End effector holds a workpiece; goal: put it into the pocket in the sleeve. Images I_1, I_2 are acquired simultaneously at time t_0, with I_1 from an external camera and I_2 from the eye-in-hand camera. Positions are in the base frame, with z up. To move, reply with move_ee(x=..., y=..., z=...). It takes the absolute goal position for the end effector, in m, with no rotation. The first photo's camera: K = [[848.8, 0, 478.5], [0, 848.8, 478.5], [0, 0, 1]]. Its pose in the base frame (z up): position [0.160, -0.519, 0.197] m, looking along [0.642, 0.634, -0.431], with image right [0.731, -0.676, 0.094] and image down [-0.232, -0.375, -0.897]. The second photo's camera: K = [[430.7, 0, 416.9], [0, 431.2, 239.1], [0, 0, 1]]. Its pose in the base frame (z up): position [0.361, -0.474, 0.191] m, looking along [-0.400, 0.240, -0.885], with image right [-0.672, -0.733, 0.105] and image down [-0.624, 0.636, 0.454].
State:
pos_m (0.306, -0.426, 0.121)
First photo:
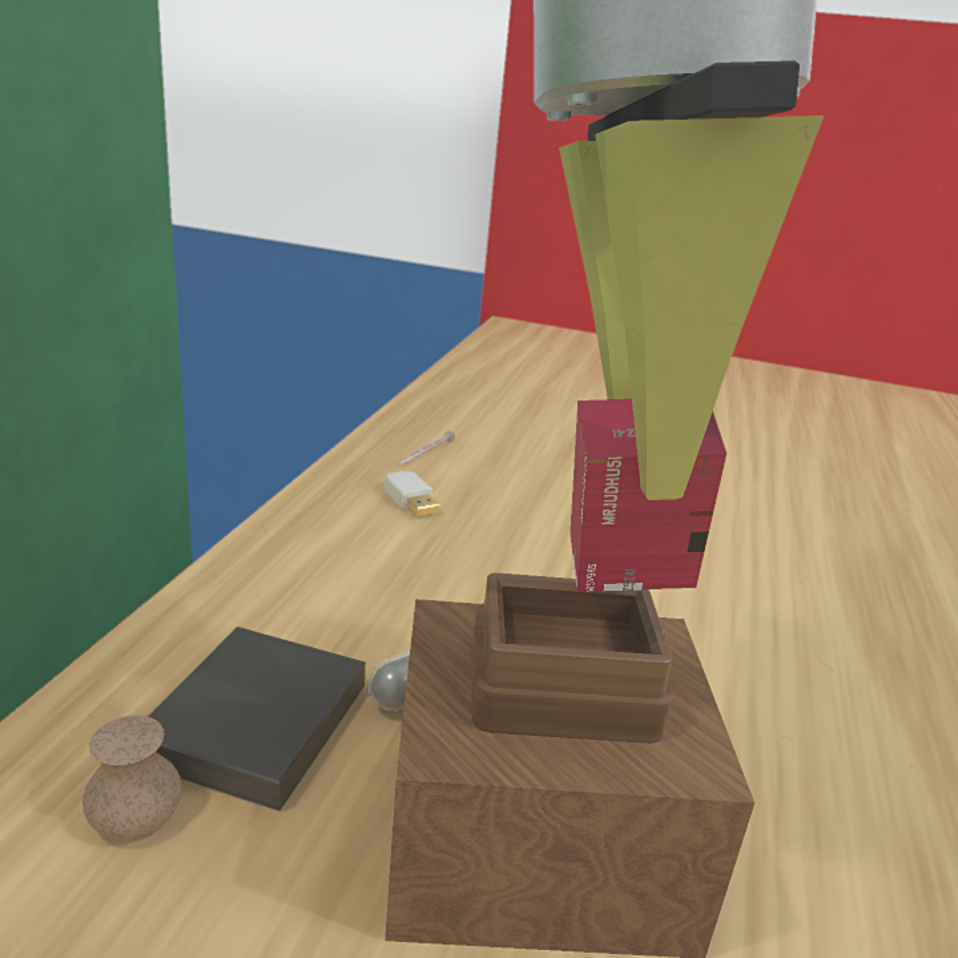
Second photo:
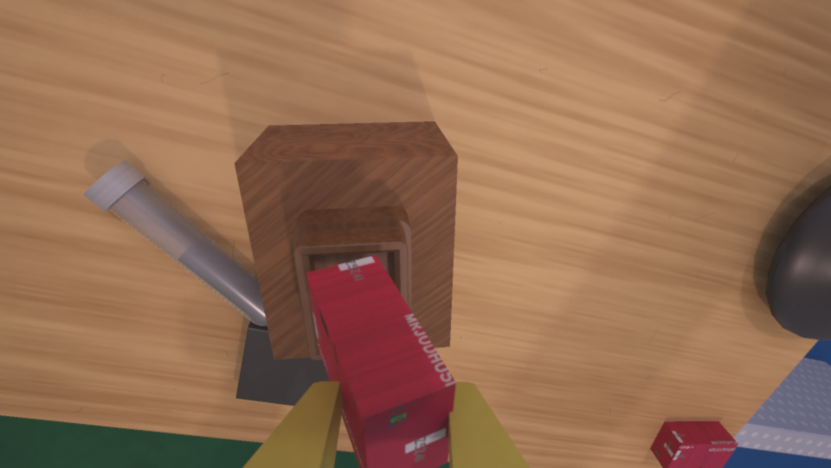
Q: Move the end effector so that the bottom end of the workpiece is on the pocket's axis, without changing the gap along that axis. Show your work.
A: Now at (0.306, -0.426, 0.121)
Move by (-0.010, 0.007, 0.000)
x: 0.306 - 0.010 = 0.296
y: -0.426 + 0.007 = -0.419
z: 0.121 + 0.000 = 0.121
Final answer: move_ee(x=0.296, y=-0.419, z=0.121)

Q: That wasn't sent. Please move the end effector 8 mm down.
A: move_ee(x=0.306, y=-0.426, z=0.113)
